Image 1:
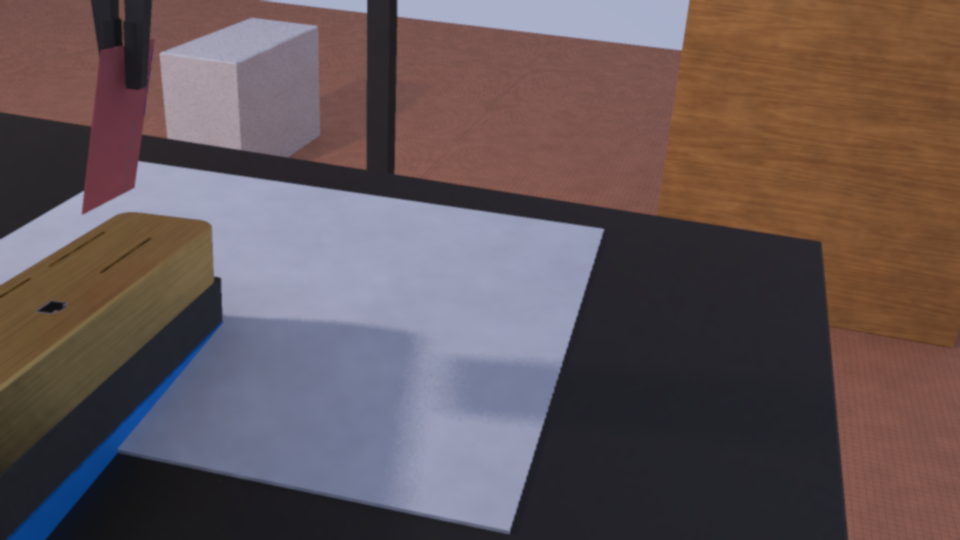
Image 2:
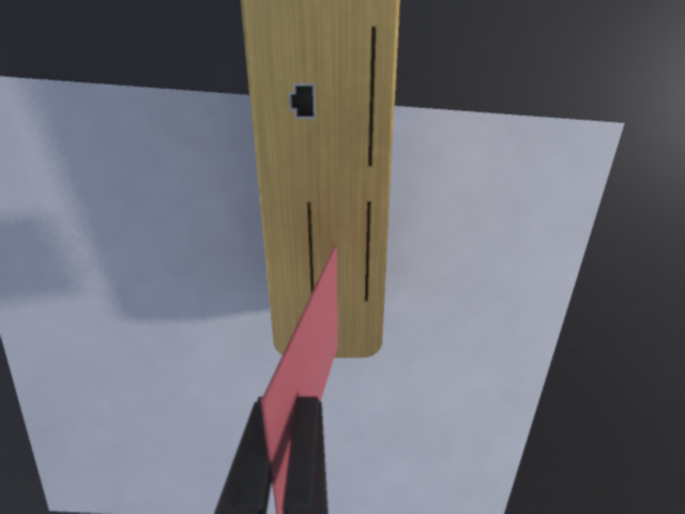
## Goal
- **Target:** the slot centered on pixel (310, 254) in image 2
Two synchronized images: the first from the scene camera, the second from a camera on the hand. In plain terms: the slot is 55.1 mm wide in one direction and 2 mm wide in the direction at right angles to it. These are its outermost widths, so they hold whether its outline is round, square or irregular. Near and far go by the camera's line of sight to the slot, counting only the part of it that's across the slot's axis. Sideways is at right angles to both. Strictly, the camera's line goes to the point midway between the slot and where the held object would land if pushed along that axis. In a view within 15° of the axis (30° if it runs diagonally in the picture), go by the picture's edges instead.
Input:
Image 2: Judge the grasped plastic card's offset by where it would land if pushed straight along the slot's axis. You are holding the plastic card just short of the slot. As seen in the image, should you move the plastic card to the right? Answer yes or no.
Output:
No

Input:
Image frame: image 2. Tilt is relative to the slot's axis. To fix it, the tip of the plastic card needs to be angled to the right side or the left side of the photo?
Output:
It needs to be angled to the left side.

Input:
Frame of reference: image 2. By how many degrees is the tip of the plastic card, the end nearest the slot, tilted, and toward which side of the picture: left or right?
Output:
11° to the right

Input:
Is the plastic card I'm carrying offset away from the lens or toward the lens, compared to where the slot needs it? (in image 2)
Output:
It's offset away from the lens.

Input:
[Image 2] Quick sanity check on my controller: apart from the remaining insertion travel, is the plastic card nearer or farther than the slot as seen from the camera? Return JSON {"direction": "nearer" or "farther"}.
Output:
{"direction": "farther"}

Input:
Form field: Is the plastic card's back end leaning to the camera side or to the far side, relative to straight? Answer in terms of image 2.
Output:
The back end leans 3° to the far side.

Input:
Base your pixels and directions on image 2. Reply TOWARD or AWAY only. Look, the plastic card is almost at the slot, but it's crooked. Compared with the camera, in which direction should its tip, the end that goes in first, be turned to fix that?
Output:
AWAY
